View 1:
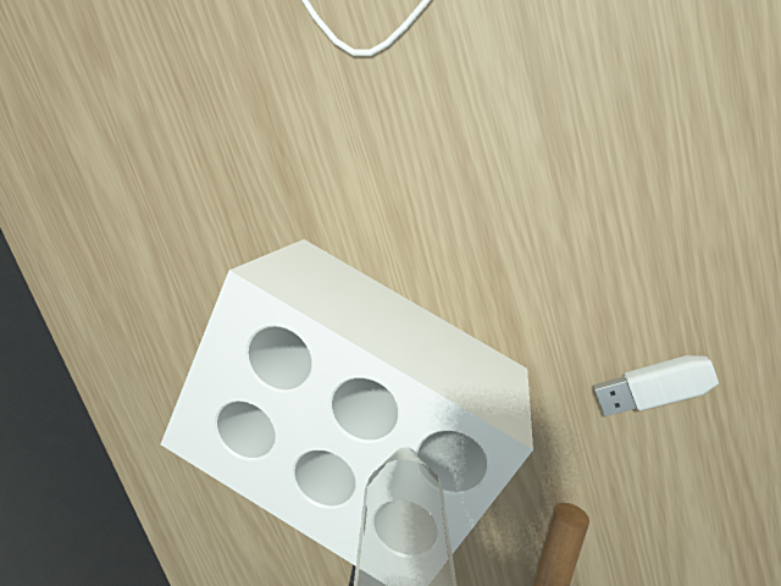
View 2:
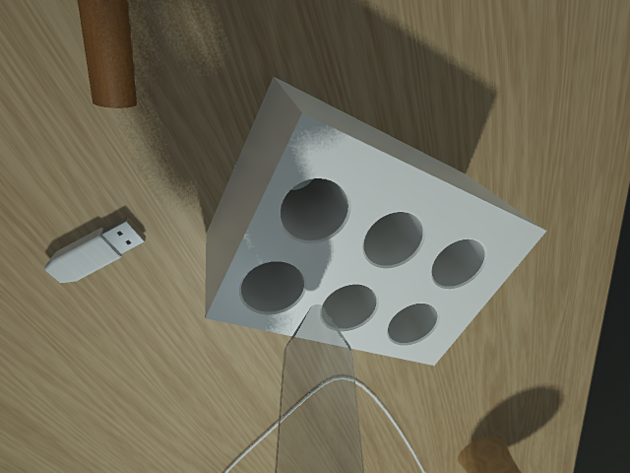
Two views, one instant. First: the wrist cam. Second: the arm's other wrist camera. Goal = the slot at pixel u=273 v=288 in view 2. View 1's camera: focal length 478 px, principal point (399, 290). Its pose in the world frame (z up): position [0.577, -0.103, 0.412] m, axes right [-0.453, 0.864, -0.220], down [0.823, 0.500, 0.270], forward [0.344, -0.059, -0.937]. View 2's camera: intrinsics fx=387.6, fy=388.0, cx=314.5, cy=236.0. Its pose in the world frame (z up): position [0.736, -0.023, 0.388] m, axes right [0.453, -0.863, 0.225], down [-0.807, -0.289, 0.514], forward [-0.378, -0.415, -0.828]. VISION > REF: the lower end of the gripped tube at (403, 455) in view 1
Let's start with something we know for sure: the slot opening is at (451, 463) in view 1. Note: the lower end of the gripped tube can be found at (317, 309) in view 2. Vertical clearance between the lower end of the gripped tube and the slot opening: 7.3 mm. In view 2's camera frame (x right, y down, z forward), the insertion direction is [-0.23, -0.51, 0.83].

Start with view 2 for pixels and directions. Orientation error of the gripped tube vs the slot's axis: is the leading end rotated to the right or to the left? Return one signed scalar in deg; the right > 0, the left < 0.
13
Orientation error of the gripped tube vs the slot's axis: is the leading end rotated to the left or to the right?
Right
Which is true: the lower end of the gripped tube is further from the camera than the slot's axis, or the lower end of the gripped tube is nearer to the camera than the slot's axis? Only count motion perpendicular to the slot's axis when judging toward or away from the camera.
Further
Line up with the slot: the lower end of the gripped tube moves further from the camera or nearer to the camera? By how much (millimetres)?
Nearer, 8.1 mm
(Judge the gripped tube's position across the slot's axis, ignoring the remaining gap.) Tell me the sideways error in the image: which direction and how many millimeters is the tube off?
Right, 12.4 mm
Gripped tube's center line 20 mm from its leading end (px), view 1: (403, 498)
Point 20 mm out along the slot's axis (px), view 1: (442, 508)
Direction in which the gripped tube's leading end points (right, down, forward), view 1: [0.00, -0.22, 0.97]
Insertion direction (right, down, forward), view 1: [0.22, -0.27, 0.94]
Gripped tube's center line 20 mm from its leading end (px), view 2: (317, 358)
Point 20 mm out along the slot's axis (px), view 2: (282, 331)
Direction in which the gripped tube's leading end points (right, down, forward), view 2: [-0.01, -0.57, 0.82]
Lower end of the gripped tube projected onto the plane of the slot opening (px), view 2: (312, 296)
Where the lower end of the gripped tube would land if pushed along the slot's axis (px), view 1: (408, 441)
